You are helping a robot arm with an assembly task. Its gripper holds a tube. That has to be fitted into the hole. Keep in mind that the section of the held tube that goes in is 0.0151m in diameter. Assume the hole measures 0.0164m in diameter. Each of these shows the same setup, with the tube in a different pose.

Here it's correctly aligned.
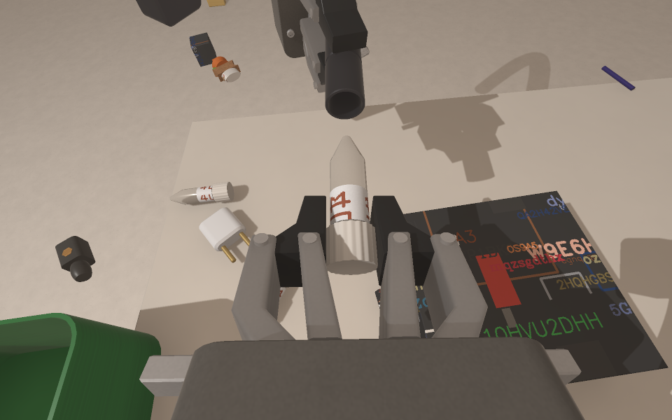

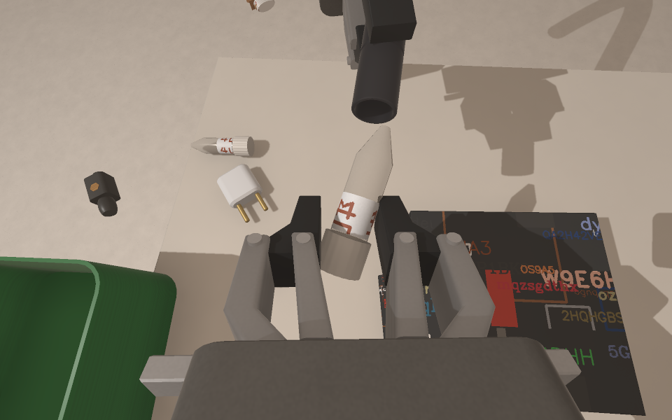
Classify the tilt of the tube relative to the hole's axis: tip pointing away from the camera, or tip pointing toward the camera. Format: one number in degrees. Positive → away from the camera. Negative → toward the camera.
-13
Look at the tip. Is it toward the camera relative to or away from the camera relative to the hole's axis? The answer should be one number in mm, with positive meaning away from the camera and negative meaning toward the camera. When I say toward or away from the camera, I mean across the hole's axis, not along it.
-6.0
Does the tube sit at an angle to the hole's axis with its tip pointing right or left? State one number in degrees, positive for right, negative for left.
11

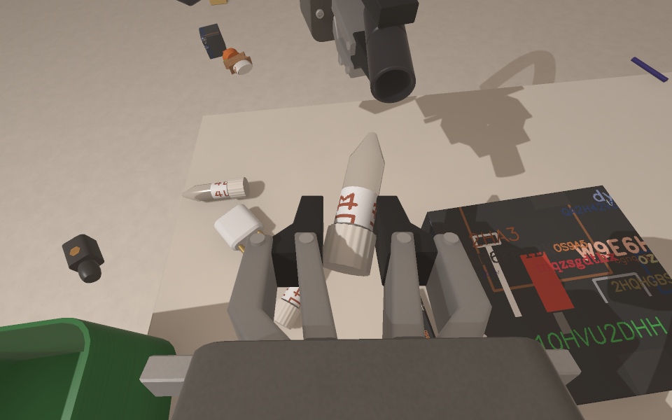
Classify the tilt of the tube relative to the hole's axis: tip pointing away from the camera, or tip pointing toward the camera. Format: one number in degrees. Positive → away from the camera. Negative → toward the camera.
-4
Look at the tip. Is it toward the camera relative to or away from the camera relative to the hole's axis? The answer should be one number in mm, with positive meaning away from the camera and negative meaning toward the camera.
8.5
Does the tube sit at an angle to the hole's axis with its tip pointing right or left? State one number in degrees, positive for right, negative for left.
15
